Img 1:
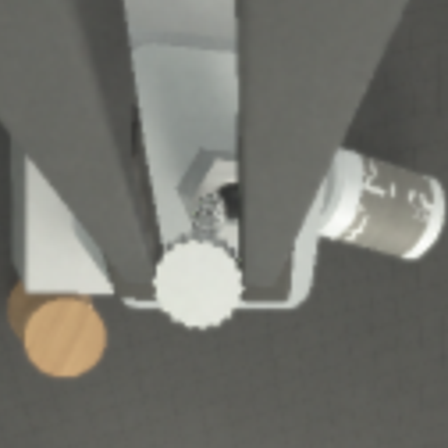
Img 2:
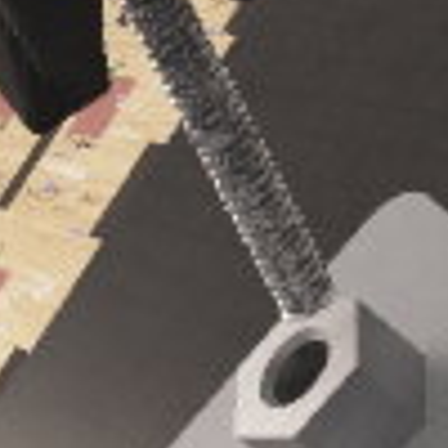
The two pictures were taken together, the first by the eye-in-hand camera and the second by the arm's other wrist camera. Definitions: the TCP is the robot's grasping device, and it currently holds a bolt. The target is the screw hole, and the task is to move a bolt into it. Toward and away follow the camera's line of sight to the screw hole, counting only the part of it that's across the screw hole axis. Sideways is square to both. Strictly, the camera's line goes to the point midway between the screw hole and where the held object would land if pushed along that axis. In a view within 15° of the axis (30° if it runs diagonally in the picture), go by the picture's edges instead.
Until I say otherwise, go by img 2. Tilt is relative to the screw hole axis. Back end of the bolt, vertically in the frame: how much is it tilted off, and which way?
21°, up
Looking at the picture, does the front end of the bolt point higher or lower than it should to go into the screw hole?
lower
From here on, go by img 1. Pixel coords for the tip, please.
(210,208)
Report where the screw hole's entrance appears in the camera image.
(233,202)
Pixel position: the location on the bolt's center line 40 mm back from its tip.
(199,279)
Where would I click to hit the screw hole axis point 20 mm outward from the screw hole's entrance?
(268,228)
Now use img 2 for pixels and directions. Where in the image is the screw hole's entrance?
(294,367)
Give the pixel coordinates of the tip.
(310,303)
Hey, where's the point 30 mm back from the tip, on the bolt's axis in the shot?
(169,28)
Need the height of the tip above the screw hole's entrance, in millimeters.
2.9 mm
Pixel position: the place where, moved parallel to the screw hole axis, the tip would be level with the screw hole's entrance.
(330,319)
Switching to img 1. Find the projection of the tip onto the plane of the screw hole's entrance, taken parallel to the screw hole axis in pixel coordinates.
(206,205)
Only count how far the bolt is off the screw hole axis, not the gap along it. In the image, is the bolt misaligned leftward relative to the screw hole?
Yes
